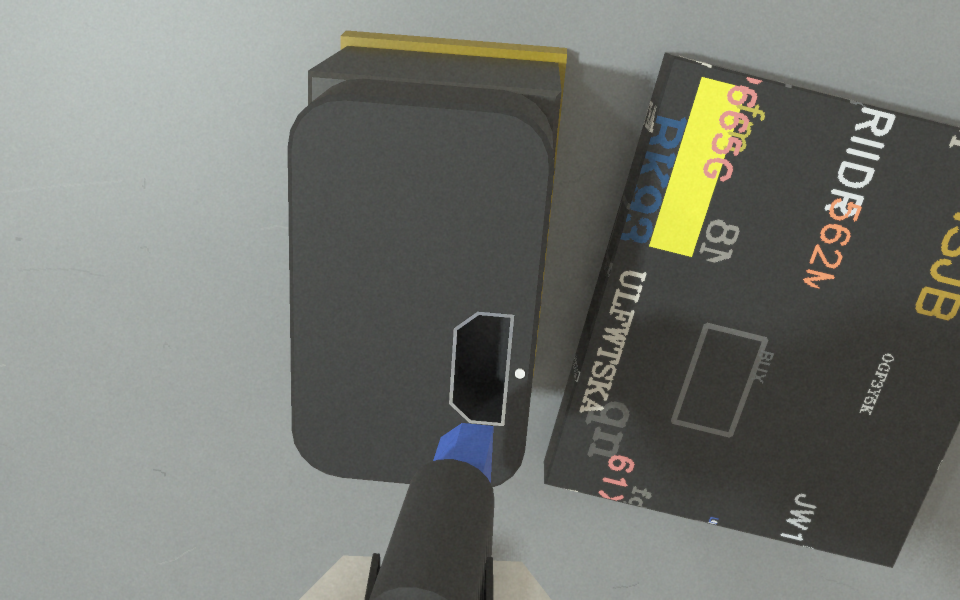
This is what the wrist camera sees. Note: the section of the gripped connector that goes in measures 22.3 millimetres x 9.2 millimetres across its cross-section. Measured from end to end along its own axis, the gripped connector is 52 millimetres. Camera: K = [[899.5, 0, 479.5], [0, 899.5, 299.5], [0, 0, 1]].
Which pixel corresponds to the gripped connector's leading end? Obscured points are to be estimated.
(465, 476)

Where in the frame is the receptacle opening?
(480, 369)

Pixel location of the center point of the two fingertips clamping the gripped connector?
(432, 576)

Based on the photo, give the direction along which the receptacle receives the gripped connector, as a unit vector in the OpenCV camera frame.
[0.06, -0.39, 0.92]

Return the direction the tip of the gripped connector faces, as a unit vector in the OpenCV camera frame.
[0.13, -0.38, 0.92]

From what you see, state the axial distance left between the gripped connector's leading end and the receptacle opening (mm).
21

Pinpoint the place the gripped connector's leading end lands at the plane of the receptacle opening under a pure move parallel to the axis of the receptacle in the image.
(473, 417)

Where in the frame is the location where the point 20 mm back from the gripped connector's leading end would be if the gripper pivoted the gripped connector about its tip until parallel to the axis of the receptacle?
(455, 548)

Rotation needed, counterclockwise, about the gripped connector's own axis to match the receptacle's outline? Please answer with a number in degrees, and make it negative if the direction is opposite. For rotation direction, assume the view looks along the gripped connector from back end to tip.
-2

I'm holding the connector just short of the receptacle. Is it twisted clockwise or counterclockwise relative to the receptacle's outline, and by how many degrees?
Counterclockwise, 2 degrees.

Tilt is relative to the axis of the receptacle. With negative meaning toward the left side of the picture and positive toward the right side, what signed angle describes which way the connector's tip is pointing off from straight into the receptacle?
+4°

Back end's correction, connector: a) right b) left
a

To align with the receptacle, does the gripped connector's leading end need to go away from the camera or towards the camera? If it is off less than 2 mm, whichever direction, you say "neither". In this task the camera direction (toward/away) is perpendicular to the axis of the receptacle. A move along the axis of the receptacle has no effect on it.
towards
